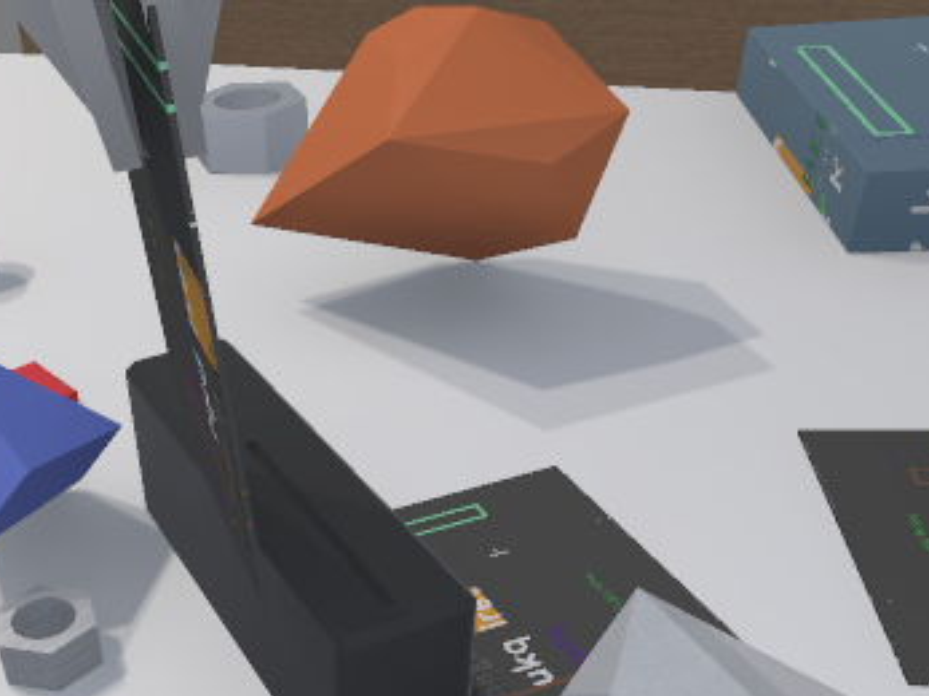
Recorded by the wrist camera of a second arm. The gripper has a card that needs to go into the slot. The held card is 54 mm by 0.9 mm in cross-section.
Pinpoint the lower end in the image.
[223, 513]

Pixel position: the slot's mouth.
[313, 515]

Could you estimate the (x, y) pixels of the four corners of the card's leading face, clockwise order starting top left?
[187, 438], [192, 437], [267, 604], [261, 606]

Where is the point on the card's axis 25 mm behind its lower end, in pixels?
[197, 385]

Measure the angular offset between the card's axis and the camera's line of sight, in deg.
54

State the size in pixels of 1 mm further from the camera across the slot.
3.3

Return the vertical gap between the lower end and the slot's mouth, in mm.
3.6

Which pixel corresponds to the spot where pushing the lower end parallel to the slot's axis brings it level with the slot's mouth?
[225, 531]

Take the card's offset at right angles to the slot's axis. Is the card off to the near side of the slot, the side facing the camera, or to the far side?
near

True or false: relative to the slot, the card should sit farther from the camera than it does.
True

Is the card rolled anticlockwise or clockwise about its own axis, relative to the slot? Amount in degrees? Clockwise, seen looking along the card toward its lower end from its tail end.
8° clockwise

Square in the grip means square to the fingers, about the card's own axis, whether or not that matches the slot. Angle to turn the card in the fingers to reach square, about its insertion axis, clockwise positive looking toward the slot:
+11°

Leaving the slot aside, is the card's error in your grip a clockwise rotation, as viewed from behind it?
No

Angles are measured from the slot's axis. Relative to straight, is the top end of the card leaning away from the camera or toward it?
It leans 2 degrees toward the camera.

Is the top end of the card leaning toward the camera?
Yes

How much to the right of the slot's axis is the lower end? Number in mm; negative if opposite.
-15.2

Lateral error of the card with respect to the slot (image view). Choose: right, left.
Left
